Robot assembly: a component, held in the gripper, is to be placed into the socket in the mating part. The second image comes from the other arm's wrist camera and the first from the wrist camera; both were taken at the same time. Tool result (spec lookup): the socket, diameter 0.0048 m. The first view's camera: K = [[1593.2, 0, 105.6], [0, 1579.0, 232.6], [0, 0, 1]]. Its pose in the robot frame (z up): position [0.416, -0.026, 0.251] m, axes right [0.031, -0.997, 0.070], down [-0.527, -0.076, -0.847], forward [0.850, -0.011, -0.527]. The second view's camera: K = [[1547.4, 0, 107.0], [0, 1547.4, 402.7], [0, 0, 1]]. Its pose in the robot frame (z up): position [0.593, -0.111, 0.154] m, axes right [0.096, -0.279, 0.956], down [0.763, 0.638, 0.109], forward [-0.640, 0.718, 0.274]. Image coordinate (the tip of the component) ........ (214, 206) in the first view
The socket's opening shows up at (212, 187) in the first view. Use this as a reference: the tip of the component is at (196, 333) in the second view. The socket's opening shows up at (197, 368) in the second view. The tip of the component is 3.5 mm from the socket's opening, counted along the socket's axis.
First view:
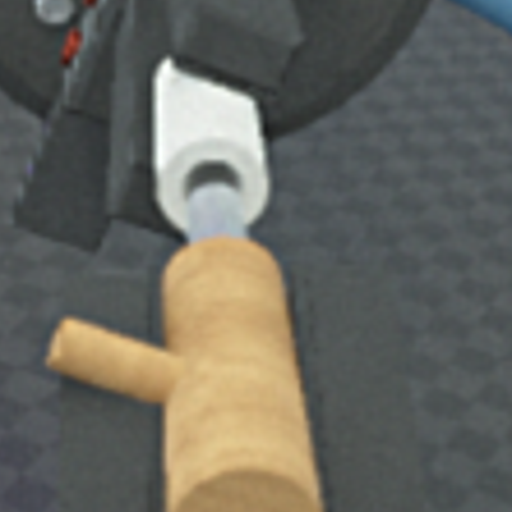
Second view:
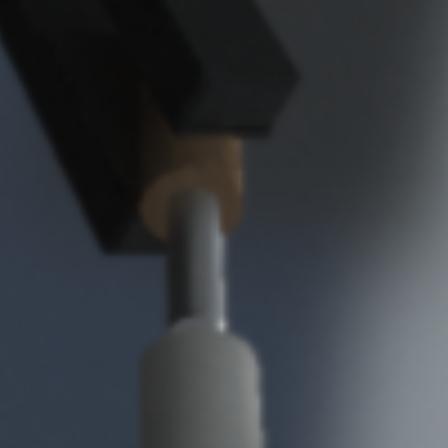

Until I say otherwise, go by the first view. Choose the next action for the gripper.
It's lined up and straight, so push it straight in.
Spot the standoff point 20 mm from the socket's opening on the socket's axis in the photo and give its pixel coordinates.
(224, 309)
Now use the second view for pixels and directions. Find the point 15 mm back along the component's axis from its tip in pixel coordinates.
(191, 197)
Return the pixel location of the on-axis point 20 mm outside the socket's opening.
(191, 184)
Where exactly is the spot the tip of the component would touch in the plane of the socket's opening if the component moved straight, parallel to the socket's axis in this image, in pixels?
(197, 368)
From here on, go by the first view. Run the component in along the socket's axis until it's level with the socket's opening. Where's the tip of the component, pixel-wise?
(212, 187)
